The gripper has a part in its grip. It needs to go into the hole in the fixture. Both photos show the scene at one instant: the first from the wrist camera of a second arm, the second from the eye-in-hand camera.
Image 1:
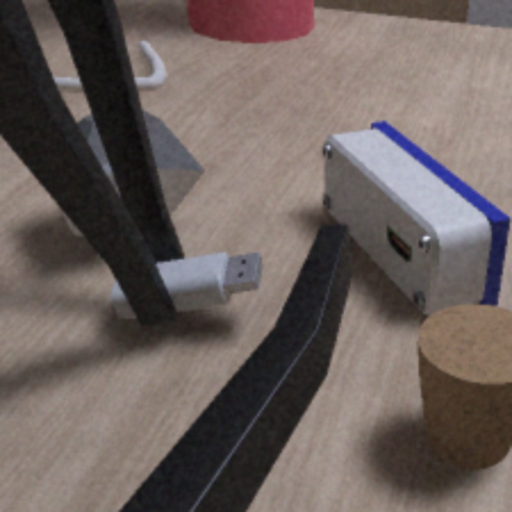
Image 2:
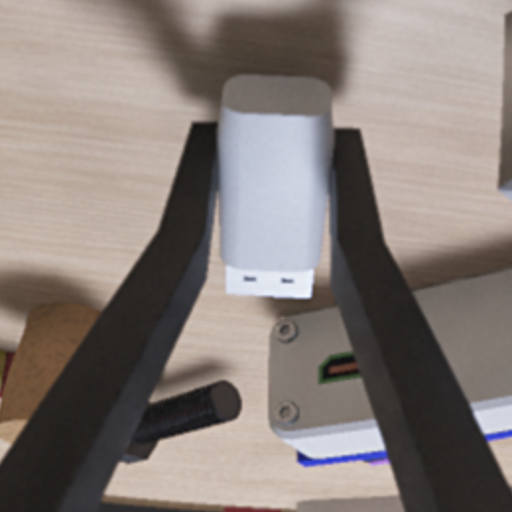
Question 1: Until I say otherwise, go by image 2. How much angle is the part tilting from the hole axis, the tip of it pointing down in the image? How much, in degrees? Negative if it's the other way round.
11
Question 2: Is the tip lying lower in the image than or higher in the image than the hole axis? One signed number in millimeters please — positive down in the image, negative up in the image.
1.6
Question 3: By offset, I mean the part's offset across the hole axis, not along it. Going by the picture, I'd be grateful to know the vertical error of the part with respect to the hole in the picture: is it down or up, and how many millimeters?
Down, 1.6 mm
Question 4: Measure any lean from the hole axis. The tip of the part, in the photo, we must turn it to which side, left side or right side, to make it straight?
right
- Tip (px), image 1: (259, 272)
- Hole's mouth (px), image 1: (399, 245)
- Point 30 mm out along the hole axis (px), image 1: (307, 265)
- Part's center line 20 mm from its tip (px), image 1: (189, 283)
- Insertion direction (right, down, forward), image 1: [0.87, -0.23, 0.44]
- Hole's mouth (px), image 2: (352, 364)
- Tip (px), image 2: (268, 286)
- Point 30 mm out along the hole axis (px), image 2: (301, 311)
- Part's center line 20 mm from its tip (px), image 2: (272, 201)
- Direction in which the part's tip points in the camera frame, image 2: [0.04, 0.73, 0.68]
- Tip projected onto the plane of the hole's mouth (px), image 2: (352, 371)
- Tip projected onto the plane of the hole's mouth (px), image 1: (399, 240)
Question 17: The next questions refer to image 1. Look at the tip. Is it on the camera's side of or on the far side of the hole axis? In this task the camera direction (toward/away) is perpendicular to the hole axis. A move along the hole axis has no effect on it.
Camera's side
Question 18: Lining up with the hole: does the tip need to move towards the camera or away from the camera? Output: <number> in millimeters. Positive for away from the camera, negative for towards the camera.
0.9
